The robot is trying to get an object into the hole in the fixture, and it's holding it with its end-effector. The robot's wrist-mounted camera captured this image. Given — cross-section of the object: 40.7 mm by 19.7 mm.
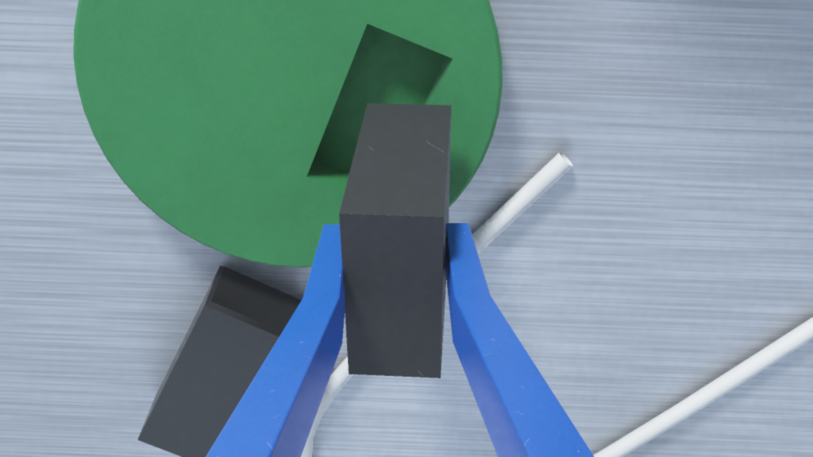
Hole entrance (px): [377, 119]
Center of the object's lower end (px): [409, 179]
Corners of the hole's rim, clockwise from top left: [367, 23], [452, 58], [385, 205], [306, 176]
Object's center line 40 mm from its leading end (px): [396, 275]
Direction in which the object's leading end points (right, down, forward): [0.07, -0.55, 0.83]
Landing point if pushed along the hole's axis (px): [410, 168]

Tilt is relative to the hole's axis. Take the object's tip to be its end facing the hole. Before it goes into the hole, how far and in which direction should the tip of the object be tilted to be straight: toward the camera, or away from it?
5° away from the camera

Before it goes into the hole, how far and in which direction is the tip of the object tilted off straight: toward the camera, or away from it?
5° toward the camera

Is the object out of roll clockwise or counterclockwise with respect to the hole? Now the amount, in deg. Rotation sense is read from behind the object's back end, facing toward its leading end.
Counterclockwise, 23 degrees

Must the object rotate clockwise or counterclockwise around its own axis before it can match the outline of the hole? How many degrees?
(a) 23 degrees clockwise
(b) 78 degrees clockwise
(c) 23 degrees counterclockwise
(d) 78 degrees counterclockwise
a

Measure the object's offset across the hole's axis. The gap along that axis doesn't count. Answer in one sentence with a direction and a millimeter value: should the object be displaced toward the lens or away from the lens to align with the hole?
It should be displaced 13 mm toward the lens.

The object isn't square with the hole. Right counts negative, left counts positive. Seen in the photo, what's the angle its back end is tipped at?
3°

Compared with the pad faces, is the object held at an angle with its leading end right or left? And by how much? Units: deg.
Right, 5 degrees

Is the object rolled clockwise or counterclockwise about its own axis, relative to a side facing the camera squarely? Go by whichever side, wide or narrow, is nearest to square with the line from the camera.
Counterclockwise
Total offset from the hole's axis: 15 mm
